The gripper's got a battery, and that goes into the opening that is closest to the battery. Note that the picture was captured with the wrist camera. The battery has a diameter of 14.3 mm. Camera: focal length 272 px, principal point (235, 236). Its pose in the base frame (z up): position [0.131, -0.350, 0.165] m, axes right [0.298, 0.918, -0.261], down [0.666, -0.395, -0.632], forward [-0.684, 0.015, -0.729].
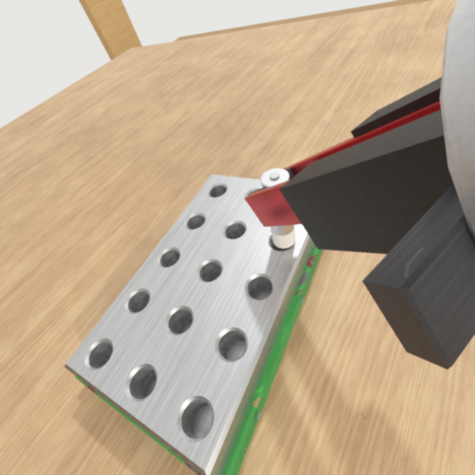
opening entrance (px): (281, 240)
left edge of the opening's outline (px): (270, 242)
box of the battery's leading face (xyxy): [272, 230, 295, 248]
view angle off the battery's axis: 38°
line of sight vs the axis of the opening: 39°
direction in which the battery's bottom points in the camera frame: [0.23, 0.62, 0.75]
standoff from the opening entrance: 1.5 mm
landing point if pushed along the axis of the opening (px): (284, 240)
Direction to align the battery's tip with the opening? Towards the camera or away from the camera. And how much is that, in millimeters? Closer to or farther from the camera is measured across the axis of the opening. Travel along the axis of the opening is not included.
away, 1.0 mm
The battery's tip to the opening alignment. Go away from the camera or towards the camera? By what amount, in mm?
away, 1.0 mm
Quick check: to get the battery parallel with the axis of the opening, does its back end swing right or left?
left
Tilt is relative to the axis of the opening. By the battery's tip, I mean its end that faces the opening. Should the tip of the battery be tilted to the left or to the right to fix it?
The tip should be tilted to the right.
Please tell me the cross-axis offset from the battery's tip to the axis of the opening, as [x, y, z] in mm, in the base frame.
[-1.4, -1.3, 0.0]
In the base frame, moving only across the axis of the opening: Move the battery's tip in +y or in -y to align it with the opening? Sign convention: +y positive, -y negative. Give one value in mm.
-1.3
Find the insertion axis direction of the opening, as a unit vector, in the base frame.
[0.00, 0.00, -1.00]
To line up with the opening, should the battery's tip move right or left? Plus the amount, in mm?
left, 1.7 mm
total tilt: 2°
